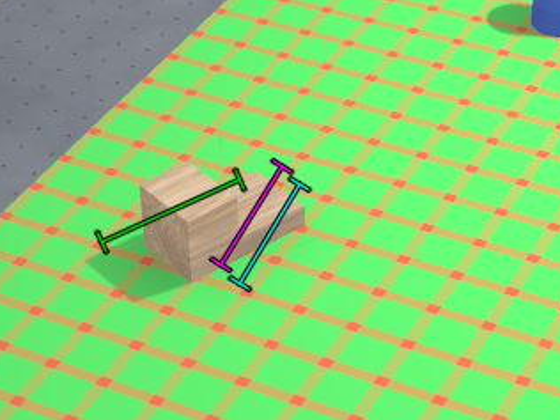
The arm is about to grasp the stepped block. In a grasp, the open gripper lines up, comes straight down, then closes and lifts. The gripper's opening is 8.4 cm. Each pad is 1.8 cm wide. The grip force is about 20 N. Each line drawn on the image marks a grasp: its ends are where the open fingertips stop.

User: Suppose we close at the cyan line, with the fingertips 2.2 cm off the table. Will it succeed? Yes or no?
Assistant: No
